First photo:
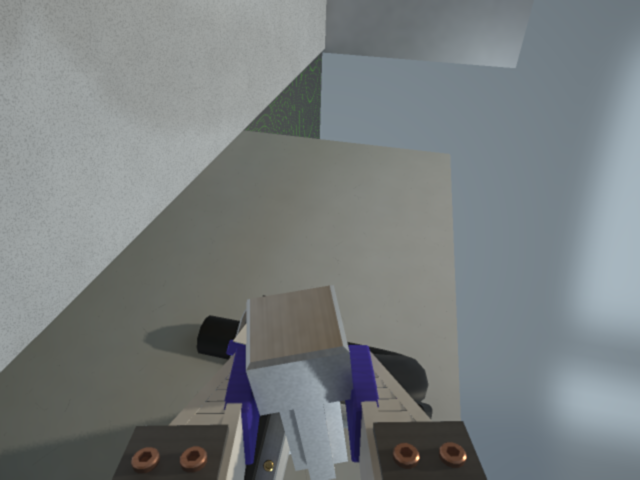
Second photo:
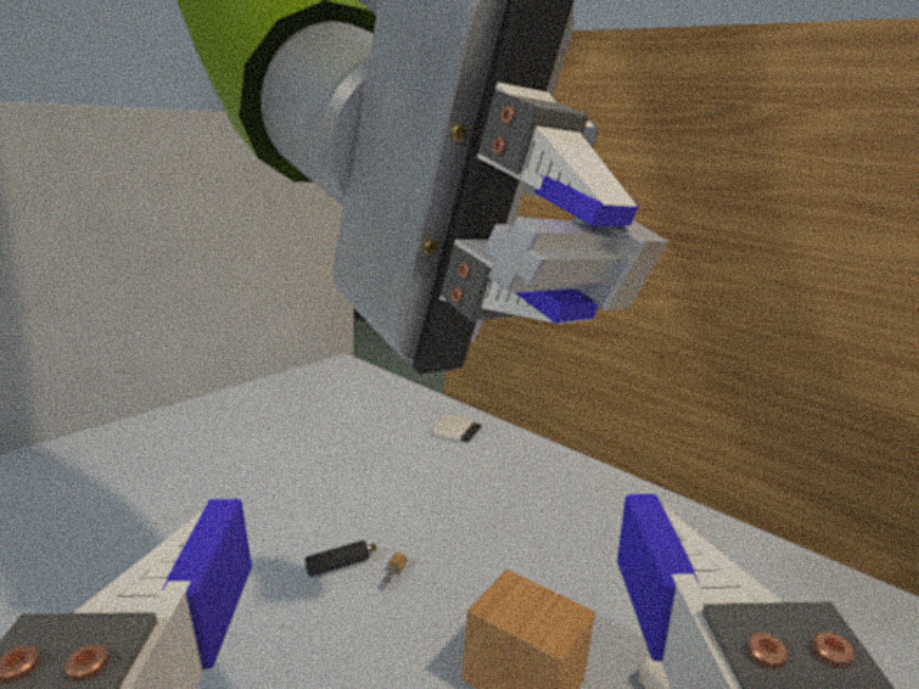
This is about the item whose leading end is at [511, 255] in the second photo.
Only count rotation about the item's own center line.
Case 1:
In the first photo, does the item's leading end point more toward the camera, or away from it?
Away

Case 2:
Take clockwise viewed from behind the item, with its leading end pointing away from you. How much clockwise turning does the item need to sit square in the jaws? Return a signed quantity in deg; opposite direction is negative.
6
